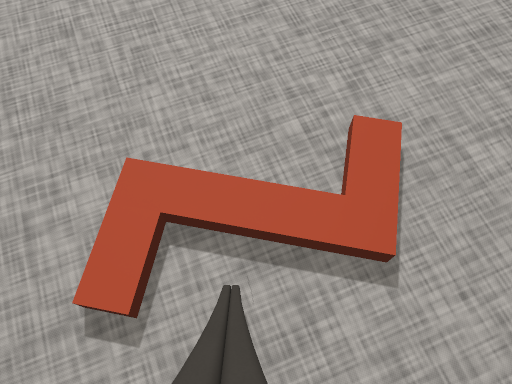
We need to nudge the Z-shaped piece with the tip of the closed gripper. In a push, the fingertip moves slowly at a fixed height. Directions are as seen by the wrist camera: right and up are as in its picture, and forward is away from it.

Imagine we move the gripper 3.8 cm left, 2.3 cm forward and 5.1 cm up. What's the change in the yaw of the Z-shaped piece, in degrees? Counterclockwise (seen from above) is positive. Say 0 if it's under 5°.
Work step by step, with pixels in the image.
The push goes from (231, 301) to (155, 182).
In the image, it goes mostly up.
The center of mass is at (253, 208).
The push's line passes left of the center of mass.
Pushing up, left of the center of mass, turns it clockwise.
Answer: -15

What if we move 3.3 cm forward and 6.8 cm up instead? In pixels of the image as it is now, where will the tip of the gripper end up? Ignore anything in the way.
(235, 150)

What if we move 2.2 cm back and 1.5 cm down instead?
(228, 359)
